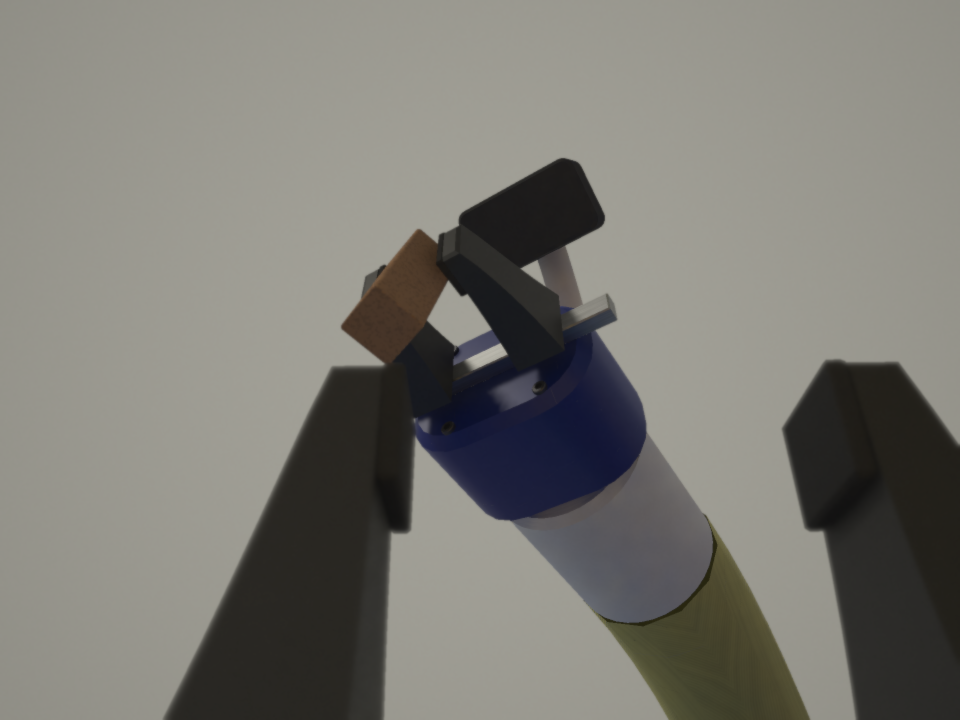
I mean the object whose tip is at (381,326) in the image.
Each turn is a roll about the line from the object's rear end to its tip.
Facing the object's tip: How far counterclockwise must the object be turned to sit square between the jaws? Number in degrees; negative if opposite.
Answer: -20
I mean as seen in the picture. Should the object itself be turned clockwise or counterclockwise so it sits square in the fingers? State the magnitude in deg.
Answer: 20 deg clockwise
